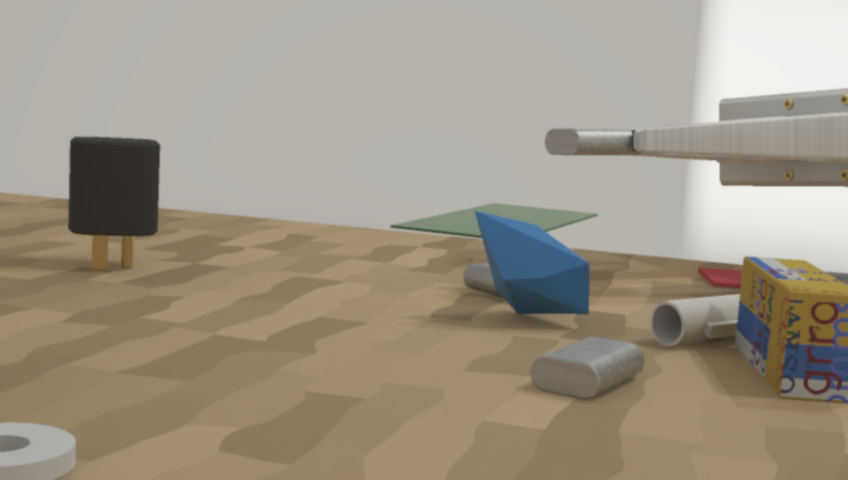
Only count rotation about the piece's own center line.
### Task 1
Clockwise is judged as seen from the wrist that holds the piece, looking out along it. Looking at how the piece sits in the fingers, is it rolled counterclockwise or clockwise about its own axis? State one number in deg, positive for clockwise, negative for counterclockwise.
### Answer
-2
